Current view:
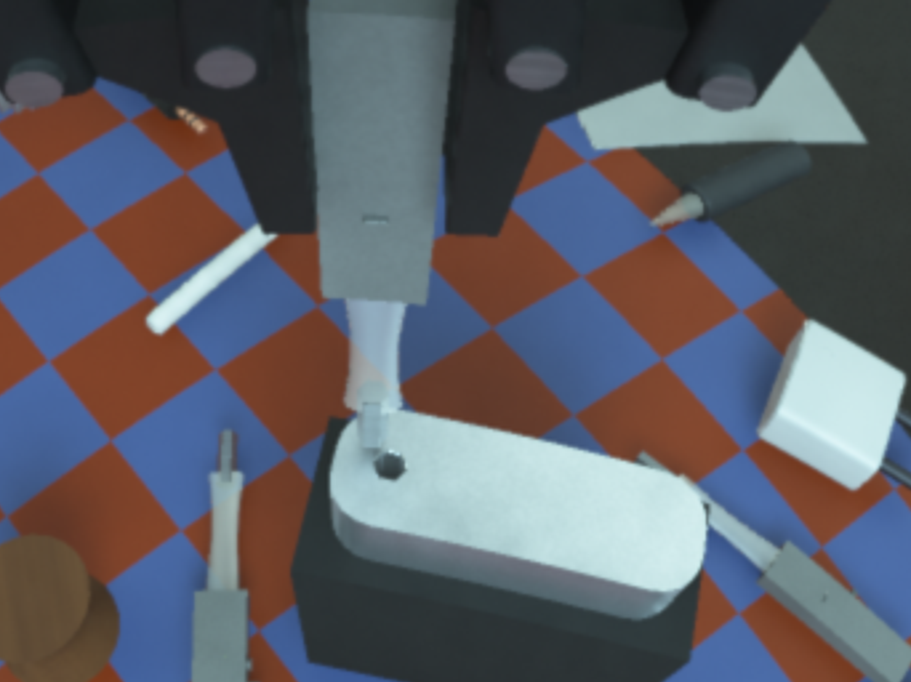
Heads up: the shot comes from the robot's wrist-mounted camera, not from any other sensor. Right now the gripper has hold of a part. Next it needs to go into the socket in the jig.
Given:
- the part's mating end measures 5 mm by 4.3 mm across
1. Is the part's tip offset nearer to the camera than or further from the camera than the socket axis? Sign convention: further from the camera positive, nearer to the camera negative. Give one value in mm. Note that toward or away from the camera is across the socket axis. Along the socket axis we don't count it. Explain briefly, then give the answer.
Leading end at (371, 436), socket at (389, 465)
Gap along the axis ≈ 2.4 mm
Pushed straight in, it lands at (371, 443)
Its miss has a component of 21.7 px further from the camera
Scale that way ≈ 5.36 px/mm
Offset = 21.7 / 5.36 = 4.0 mm
Answer: +4.0

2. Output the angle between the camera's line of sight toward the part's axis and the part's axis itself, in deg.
27

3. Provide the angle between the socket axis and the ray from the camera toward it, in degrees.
26

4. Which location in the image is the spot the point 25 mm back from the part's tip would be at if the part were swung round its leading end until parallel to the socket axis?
(374, 356)

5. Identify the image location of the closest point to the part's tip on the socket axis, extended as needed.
(390, 459)
